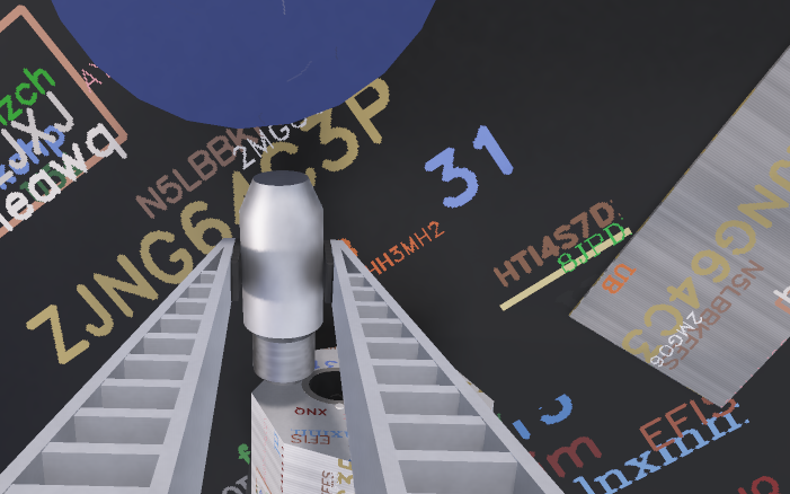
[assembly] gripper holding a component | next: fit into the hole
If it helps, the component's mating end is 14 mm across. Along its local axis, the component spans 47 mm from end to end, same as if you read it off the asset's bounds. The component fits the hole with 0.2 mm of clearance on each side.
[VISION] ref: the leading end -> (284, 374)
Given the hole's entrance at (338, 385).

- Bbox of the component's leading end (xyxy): [262, 363, 305, 385]
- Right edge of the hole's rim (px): (367, 386)
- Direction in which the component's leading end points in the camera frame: [0.02, 0.93, 0.37]
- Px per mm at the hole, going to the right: 4.1
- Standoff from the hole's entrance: 8.4 mm
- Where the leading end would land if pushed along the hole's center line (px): (283, 406)
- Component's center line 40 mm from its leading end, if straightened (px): (287, 206)

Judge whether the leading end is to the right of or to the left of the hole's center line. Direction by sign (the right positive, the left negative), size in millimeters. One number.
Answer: -12.9

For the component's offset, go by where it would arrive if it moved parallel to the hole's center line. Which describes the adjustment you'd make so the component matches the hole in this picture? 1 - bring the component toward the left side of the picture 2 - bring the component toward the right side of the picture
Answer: 2

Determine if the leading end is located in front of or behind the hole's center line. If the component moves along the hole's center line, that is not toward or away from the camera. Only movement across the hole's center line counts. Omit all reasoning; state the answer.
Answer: In front

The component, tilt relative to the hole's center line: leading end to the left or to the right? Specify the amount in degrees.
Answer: Right, 2 degrees

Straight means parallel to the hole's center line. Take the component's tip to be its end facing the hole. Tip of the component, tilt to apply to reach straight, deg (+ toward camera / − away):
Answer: 2°

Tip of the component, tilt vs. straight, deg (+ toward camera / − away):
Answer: -2°
